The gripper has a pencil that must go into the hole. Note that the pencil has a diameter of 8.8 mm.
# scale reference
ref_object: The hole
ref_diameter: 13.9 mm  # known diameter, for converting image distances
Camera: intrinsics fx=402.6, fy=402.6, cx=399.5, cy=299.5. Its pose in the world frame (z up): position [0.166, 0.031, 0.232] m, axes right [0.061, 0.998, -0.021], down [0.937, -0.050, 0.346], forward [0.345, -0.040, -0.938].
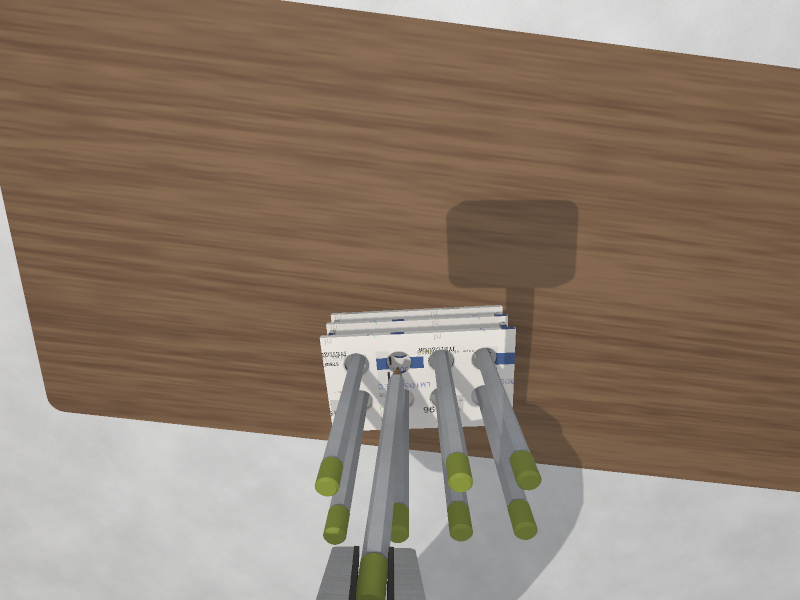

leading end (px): [398, 367]
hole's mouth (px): [398, 363]
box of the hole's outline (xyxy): [386, 352, 411, 374]
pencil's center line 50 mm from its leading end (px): [390, 429]
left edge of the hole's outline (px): [386, 362]
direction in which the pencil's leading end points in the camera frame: [0.06, -0.40, 0.92]
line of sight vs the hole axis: 29.2 deg
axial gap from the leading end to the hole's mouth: 0.2 mm
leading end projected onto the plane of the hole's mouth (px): [398, 367]

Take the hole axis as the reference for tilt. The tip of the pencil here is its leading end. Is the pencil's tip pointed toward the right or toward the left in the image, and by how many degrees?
Toward the right, 2.2°

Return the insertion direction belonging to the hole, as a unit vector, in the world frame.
[0.00, 0.00, -1.00]

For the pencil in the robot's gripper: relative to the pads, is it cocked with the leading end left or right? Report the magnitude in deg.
right, 4.3 deg

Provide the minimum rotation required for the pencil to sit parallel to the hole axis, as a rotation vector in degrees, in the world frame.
[-3, -3, 0]

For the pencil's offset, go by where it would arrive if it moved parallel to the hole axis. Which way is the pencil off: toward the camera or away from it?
Away from the camera, 2.5 mm.

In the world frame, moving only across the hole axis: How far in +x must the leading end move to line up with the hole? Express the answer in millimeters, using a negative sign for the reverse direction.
-2.5

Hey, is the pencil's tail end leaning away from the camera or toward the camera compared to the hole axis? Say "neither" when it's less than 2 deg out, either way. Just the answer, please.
away

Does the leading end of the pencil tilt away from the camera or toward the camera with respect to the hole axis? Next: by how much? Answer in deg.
toward, 3.2 deg

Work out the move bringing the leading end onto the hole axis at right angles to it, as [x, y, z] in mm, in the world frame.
[-2.5, 0.7, 0.0]
